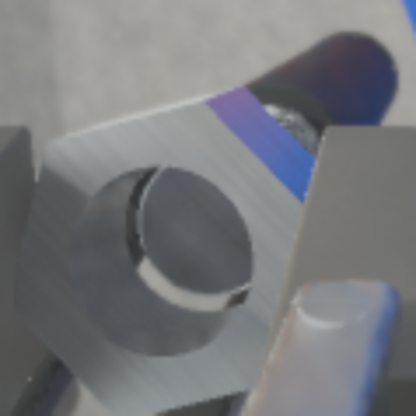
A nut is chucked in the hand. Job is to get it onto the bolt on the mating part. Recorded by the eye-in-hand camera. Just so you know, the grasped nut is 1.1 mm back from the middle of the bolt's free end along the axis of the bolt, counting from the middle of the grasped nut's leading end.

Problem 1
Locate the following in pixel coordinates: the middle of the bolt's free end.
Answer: (211, 222)
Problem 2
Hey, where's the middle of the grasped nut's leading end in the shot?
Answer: (206, 226)
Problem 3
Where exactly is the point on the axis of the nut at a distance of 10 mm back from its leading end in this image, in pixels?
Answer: (173, 251)
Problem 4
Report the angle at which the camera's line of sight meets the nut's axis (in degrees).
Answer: 21°
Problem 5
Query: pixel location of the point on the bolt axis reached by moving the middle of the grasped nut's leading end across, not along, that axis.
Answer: (209, 224)
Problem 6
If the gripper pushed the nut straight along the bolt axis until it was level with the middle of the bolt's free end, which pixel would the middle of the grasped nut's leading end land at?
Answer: (208, 223)
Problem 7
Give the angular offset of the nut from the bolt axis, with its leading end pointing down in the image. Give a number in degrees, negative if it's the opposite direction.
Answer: 0
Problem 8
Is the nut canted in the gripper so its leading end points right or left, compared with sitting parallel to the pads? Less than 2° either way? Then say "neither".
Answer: Right
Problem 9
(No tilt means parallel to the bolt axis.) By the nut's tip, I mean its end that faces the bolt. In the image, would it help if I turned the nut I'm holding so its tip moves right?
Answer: No
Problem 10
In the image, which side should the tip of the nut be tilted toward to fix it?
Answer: Left
